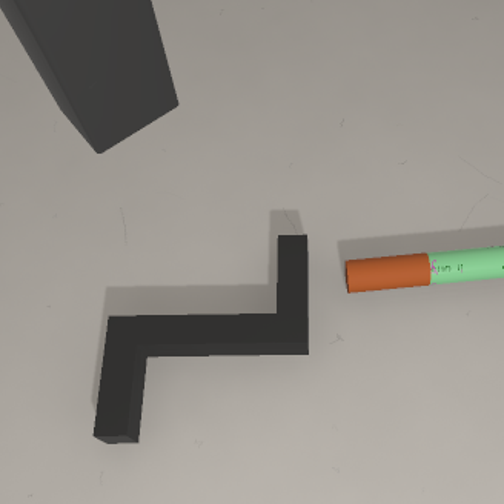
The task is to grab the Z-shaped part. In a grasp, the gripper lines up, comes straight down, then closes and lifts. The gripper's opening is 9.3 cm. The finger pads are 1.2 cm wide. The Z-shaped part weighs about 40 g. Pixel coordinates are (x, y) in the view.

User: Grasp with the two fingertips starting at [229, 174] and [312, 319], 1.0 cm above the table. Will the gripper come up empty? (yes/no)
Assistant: yes
